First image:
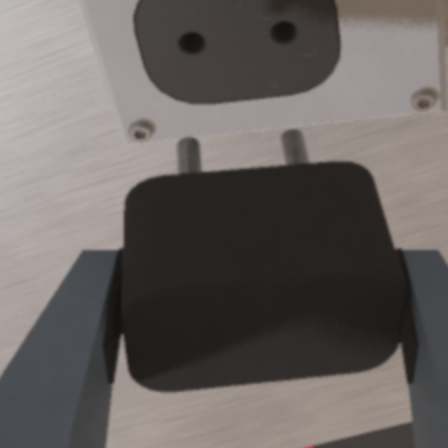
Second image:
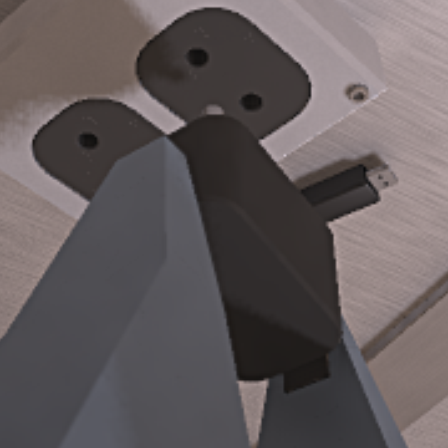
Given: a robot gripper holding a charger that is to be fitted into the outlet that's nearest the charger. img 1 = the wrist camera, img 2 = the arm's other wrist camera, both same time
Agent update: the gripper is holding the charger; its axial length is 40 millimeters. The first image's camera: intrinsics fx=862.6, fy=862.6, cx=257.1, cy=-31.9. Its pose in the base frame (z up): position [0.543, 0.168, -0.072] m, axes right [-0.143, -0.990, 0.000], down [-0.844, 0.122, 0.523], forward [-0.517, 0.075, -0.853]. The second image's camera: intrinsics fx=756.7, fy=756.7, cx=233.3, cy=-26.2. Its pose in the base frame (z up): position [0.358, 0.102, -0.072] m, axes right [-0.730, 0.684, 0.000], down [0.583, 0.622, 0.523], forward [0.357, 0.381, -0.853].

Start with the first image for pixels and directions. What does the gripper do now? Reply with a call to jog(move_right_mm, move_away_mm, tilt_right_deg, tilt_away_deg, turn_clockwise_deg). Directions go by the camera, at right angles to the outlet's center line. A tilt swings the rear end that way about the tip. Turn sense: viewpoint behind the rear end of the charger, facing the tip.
jog(-1.0, -4.7, -6, -1, -8)

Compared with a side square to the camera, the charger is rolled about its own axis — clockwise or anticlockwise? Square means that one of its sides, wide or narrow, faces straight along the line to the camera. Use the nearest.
Clockwise

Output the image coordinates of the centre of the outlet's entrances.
[238, 38]

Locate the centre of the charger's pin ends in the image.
[240, 139]

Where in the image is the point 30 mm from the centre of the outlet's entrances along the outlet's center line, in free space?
[234, 139]

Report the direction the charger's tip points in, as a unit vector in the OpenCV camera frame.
[-0.11, -0.54, 0.83]

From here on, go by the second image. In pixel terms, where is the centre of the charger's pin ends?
[239, 143]

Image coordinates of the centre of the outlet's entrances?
[224, 80]

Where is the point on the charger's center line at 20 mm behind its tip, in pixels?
[235, 210]

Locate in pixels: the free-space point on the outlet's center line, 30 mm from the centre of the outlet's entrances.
[222, 173]

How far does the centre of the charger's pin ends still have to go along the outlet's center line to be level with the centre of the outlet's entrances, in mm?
24.7 mm

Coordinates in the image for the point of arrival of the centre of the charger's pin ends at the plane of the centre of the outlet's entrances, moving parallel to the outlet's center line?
[238, 69]

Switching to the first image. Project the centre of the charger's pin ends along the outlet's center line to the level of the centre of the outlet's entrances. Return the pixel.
[242, 56]
